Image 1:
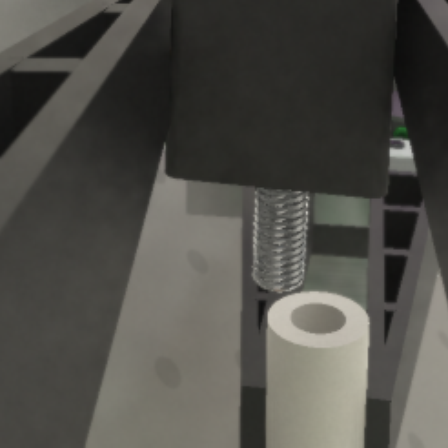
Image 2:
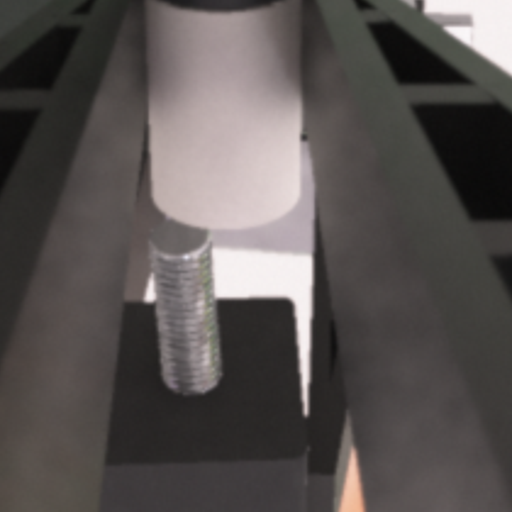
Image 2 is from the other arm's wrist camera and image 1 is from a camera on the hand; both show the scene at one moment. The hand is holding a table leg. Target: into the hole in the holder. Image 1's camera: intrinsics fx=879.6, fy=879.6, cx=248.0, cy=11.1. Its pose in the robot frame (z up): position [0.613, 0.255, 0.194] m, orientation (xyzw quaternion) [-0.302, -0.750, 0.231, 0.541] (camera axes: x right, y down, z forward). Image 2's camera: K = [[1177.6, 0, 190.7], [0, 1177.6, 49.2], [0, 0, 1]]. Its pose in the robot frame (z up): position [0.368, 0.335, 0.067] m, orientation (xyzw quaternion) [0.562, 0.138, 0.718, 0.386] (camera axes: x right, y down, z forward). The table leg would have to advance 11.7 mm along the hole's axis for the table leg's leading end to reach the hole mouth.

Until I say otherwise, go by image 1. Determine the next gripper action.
Tilt the table leg's tail end 7 degrees further from the camera, pivoting on its tip. Shift the table leg 6.5 mm to the right and 8.3 mm further from the camera. Then guide it straight in.
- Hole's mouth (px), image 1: (318,318)
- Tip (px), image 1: (278,276)
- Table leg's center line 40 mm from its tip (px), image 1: (289,31)
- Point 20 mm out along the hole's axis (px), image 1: (321,204)
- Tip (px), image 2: (179,235)
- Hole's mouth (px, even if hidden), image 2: (225,189)
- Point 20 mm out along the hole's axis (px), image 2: (227,334)
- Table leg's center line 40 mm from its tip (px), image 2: (199,456)
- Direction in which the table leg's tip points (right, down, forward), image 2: [-0.06, -0.86, -0.51]
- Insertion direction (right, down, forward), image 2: [-0.02, -0.92, -0.40]
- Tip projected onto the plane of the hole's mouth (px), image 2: (176,152)
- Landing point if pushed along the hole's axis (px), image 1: (276,345)

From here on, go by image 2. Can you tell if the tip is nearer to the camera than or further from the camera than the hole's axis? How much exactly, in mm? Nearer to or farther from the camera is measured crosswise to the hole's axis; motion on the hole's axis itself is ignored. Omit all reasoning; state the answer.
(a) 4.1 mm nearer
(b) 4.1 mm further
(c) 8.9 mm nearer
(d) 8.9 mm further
d
